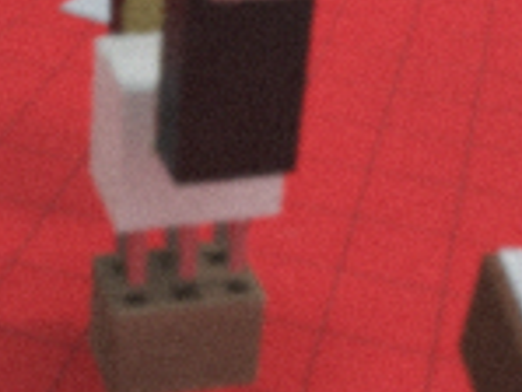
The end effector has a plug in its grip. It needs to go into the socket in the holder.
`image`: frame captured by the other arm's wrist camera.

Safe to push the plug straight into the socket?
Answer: Yes. It's lined up and straight, so guide it straight in.

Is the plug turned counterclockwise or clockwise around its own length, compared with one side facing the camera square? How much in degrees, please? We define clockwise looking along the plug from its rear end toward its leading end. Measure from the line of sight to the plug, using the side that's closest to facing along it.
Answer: 19° counterclockwise

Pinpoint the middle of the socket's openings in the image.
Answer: [177, 275]

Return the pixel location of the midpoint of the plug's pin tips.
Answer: [177, 258]

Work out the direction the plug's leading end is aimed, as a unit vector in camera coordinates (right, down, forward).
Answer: [-0.05, 0.90, 0.42]

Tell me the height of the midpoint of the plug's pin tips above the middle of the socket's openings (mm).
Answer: 3.3

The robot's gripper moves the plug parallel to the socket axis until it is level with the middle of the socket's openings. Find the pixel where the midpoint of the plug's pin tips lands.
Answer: [176, 275]
